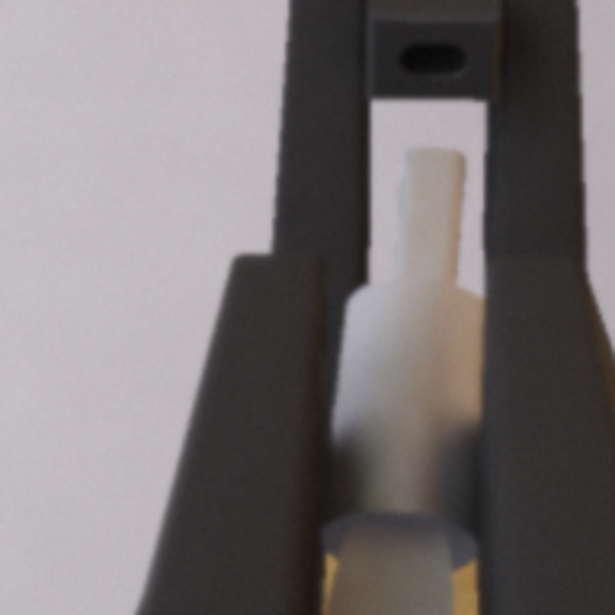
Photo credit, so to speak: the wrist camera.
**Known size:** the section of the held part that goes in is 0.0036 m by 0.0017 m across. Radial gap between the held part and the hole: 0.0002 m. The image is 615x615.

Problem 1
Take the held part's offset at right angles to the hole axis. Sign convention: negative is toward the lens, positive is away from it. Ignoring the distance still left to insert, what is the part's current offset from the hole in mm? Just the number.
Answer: 2

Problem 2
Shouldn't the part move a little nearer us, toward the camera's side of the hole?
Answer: Yes

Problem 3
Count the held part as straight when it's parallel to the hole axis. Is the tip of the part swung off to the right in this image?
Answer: Yes.

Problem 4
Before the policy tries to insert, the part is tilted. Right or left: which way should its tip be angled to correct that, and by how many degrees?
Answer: Left, 4 degrees

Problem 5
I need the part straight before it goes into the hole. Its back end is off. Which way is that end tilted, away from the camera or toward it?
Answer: Away from the camera.

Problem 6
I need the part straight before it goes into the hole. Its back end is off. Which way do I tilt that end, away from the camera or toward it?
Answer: Toward the camera.

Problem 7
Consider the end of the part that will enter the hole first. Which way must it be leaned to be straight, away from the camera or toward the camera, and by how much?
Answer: Away from the camera, 15°
